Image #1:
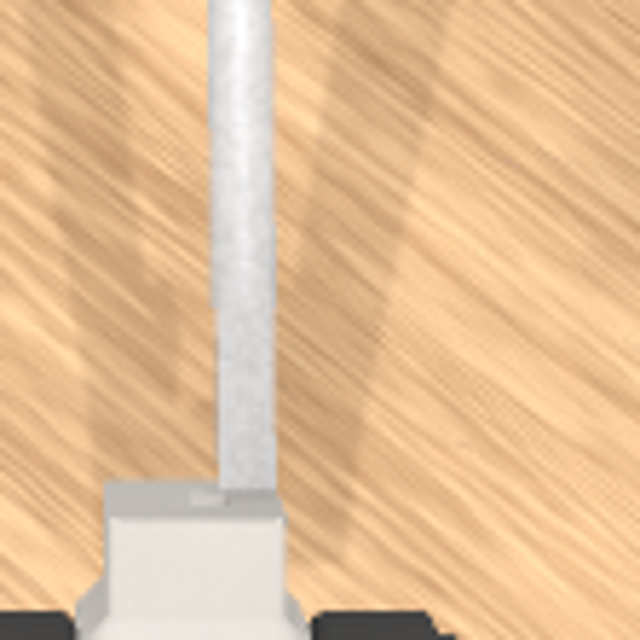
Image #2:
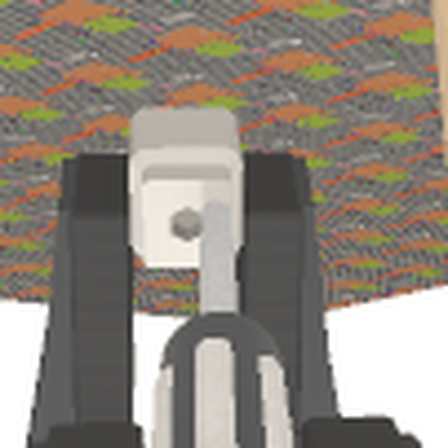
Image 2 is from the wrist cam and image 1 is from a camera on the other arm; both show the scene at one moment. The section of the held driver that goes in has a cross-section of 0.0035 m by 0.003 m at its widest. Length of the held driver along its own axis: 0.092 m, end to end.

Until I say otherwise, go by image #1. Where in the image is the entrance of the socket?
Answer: (192, 499)

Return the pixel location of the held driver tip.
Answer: (246, 490)

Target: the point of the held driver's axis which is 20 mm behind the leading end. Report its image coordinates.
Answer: (241, 120)

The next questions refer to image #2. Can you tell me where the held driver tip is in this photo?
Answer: (215, 213)

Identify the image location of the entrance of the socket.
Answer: (187, 224)

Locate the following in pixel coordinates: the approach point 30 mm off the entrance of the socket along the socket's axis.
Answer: (192, 336)

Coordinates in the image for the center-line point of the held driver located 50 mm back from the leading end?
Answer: (222, 404)

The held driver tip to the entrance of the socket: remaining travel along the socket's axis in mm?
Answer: 0.2 mm

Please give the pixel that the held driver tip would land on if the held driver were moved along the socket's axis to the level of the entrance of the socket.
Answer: (215, 212)

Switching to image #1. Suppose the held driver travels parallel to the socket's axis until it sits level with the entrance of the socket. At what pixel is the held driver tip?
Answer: (246, 494)

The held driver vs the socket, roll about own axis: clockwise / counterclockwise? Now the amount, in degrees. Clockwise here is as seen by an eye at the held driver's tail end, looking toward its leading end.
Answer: Unclear from this view: probably between 26° clockwise and 8° counterclockwise. A closer look or another angle would help.

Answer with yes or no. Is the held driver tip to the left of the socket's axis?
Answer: No

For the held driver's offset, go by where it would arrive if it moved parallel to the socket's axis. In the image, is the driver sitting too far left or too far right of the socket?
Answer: Right

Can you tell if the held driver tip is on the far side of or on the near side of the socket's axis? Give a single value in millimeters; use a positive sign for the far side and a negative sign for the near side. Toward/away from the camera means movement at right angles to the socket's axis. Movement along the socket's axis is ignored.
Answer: 1.5

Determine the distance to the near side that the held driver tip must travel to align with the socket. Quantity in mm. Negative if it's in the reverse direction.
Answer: 1.5

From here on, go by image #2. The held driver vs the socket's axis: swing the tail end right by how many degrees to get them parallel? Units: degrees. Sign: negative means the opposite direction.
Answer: 1

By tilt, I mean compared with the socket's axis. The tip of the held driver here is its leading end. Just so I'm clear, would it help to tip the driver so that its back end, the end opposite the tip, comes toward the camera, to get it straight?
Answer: No
